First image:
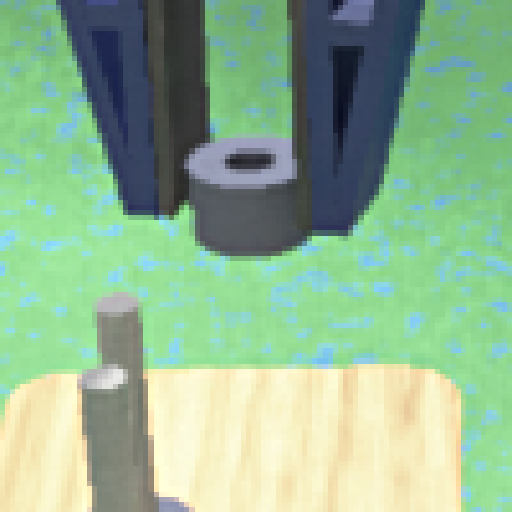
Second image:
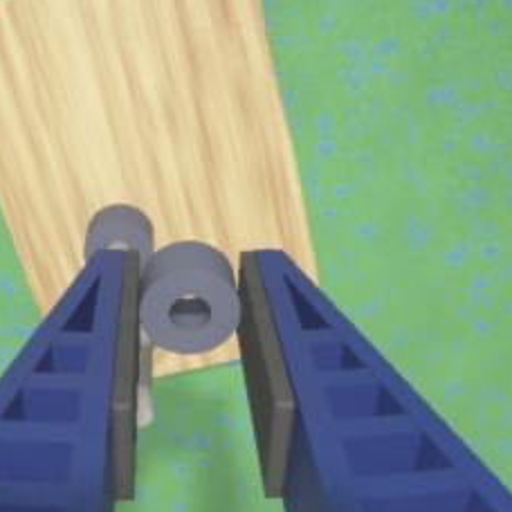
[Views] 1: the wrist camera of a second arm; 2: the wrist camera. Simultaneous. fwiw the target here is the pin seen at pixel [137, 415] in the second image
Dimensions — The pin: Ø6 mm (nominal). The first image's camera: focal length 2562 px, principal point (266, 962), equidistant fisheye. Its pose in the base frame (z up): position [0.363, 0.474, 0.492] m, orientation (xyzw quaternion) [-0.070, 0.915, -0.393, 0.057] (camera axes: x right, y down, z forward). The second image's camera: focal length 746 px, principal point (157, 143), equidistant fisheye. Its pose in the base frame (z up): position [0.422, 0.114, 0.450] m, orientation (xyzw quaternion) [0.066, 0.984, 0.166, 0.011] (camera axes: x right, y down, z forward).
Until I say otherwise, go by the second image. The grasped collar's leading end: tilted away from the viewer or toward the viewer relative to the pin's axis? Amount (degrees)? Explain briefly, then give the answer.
Leading end at (187, 281)
10 mm back along its center line: (190, 312)
If it were straight, that would be at (190, 312)
The difference has a component of 0.1 px toward the viewer
At about 5.28 px/mm, that's 0.1 / 5.28 = 0.0 mm
Its rear end leans asin(0.0 / 10) = 0° that way
=> 0°

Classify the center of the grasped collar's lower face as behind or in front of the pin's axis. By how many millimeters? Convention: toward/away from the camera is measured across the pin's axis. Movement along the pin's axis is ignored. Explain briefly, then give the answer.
The second image: leading end at (187, 281), pin at (137, 415)
The first image: leading end at (254, 232), pin at (101, 377)
Let g be the gap along the axis, d the offset away from the second image's camera, and s the offset to the right in the second image
s ≈ 9.4 mm
In the second image it looks -23.1 mm out along the axis: 0.64 g + 0.76 d - 0.04 s = -23.1
In the first image it looks 17.2 mm out along the axis: 0.87 g - 0.46 d - 0.19 s = 17.2
Solving: g = 4.2 mm, d = -33.4 mm
=> In front, 33.4 mm
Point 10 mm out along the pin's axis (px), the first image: (94, 306)
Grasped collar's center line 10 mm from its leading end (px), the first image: (250, 163)
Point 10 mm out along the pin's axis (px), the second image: (136, 448)
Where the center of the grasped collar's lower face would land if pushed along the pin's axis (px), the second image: (187, 269)
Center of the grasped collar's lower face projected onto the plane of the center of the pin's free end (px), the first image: (256, 261)
